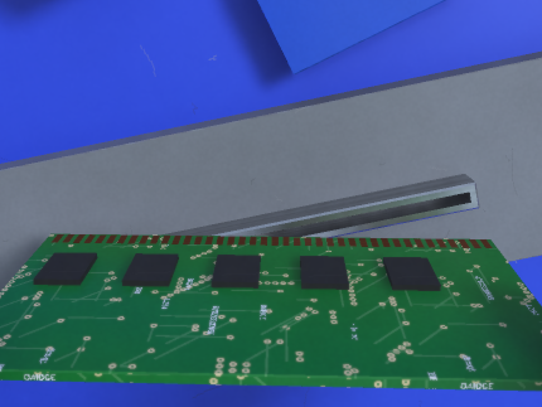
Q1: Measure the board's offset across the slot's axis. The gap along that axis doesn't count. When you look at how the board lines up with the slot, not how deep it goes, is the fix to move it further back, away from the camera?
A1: Yes

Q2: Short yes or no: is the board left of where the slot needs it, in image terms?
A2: No

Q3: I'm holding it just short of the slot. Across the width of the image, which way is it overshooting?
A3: To the right.

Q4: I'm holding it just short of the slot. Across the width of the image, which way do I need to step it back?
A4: To the left.

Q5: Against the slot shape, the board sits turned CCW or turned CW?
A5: CW

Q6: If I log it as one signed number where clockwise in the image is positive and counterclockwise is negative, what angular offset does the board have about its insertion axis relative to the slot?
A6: 11.9°

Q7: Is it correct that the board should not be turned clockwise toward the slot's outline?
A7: Yes

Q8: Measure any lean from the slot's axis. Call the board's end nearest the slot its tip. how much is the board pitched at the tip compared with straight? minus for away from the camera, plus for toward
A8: +4.5°

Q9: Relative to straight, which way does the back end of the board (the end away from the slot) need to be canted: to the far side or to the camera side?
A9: Camera side

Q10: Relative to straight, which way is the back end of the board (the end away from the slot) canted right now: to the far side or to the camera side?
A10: Far side

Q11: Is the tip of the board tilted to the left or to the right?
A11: The tip is tilted to the right.

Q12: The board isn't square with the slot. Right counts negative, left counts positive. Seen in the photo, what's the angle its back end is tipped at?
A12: 1.9°
